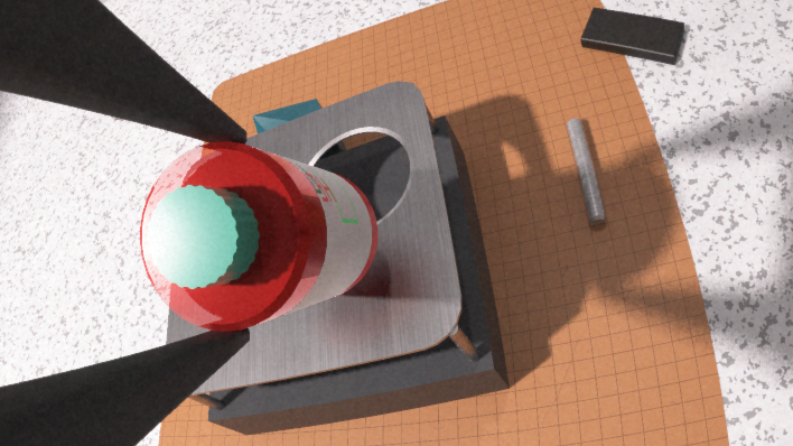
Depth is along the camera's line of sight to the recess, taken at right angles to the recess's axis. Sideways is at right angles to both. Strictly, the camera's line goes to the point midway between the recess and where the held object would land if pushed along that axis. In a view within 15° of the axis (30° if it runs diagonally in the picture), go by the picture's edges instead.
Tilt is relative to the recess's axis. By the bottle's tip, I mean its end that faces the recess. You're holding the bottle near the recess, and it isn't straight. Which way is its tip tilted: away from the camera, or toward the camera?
away

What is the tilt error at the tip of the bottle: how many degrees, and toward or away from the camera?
29° away from the camera

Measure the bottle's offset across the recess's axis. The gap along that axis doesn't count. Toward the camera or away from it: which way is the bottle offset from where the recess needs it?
Toward

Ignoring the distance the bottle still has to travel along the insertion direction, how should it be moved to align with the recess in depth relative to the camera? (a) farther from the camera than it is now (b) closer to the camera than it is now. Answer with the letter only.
a

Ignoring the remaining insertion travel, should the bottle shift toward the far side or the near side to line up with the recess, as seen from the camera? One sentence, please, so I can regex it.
It should shift toward the far side.

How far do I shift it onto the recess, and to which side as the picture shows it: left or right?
25.6 mm to the right
